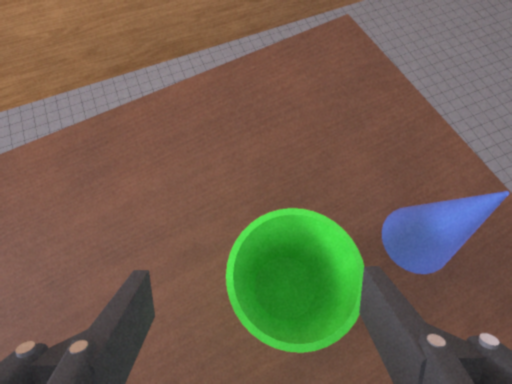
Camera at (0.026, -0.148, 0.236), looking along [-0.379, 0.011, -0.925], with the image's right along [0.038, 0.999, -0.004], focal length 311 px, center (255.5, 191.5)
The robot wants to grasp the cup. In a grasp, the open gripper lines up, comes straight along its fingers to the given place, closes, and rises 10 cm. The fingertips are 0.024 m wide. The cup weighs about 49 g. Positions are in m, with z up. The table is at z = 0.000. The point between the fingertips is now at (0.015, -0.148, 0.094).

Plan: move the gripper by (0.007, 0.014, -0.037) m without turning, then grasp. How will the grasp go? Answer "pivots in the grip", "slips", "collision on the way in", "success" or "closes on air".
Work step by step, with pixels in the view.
Open fingertips: (198, 312) and (367, 309)
Their height above the table: 0.057 m
Way in: clear.
The fingers overlap it by 0.024 m from their tips.
Width at the pads: 0.065 m
Once gripped, the pads press on it about 15° from head-on.
Weight: about 49 g
Center of mass: (288, 282)
The pads can hold that.
Answer: success
